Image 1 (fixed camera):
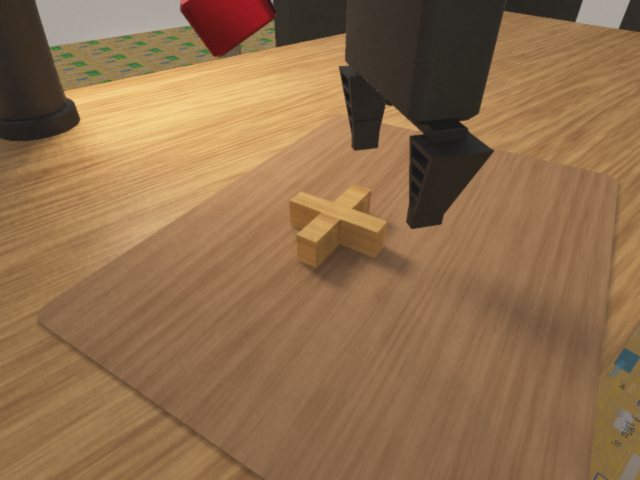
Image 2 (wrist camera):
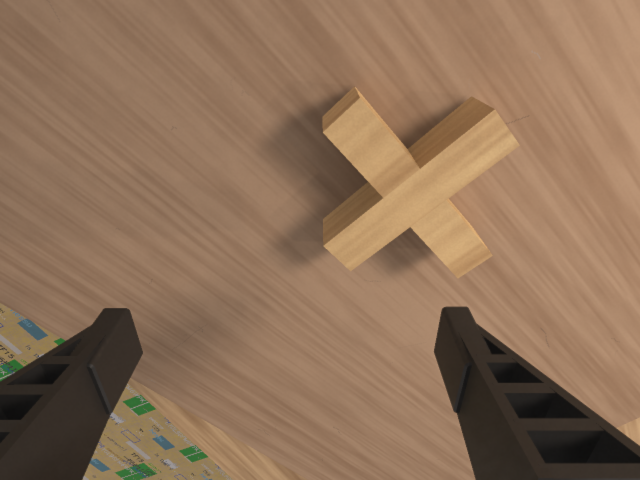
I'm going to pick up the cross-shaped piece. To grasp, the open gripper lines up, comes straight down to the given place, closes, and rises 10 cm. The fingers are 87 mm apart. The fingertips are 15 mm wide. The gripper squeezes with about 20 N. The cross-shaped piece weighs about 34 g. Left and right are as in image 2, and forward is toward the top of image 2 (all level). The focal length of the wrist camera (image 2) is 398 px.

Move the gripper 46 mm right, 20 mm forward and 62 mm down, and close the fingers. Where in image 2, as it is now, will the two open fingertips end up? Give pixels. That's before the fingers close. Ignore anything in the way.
(303, 185) and (521, 184)

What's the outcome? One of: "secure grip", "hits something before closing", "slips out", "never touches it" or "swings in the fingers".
secure grip
